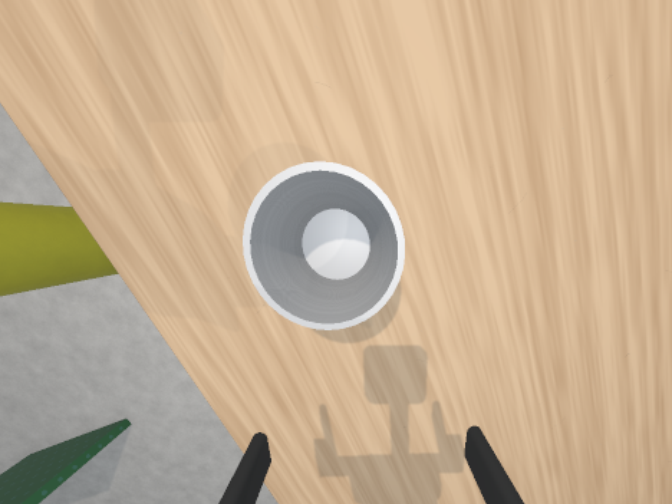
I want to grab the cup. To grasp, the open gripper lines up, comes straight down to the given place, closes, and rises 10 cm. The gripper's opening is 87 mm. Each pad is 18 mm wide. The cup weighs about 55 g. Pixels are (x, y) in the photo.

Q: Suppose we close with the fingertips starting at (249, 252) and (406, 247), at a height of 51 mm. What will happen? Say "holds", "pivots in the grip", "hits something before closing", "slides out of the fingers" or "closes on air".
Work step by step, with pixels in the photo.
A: Way in: clear.
The fingers overlap it by 21 mm from their tips.
Width at the pads: 77 mm
Once gripped, the pads press on it head-on.
Weight: about 55 g
Center of mass: (332, 248), 2 mm horizontally from the middle of where it's gripped
The pads can hold that.
Answer: holds
